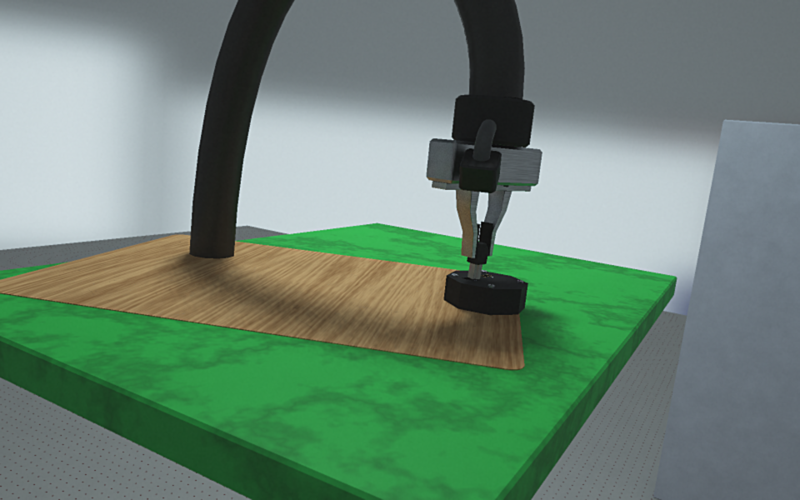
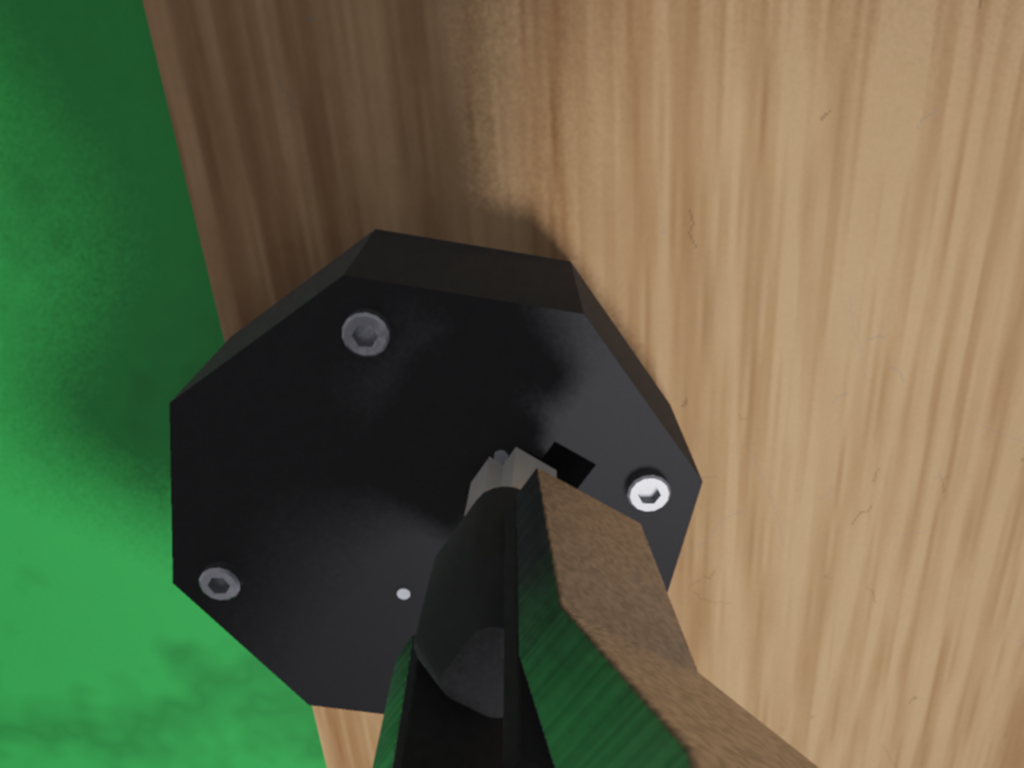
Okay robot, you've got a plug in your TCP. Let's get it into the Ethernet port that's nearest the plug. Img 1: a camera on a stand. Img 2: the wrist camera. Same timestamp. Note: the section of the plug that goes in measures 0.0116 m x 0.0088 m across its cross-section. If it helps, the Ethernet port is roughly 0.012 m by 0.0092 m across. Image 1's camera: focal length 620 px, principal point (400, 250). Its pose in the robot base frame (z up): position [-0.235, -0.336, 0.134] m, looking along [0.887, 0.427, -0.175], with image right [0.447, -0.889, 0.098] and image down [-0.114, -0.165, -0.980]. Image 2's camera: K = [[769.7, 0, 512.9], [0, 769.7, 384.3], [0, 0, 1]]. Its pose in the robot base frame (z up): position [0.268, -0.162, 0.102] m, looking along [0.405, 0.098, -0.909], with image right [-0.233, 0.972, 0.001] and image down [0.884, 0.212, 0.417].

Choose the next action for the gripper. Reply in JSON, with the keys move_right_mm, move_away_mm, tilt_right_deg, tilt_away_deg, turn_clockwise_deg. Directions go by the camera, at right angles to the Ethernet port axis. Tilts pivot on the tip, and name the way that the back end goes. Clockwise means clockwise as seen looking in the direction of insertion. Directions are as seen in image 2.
{"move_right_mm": 5.4, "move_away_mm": 0.5, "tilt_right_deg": 3, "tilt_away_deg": 1, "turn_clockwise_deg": 0}

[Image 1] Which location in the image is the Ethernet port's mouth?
(468, 278)

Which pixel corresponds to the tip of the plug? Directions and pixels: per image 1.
(473, 277)

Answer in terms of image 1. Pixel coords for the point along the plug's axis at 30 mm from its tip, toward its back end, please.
(479, 247)

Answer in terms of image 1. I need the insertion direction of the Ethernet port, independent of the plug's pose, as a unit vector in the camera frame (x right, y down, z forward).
[-0.10, 0.98, 0.18]

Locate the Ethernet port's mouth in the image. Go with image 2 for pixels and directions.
(552, 484)

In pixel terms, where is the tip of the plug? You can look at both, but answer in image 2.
(513, 488)

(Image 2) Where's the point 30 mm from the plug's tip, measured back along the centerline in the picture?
(498, 640)

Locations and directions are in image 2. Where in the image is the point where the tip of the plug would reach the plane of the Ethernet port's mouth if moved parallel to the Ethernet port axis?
(513, 482)

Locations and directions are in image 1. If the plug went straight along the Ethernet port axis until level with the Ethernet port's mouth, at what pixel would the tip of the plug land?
(473, 279)

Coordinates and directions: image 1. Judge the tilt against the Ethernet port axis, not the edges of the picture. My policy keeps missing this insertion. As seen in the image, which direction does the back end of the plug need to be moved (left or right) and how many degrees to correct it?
Left, 3 degrees

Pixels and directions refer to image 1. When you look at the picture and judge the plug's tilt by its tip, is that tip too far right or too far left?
The tip is too far left.

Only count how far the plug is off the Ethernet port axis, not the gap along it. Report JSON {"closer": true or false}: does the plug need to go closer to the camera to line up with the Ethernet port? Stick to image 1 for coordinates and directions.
{"closer": false}
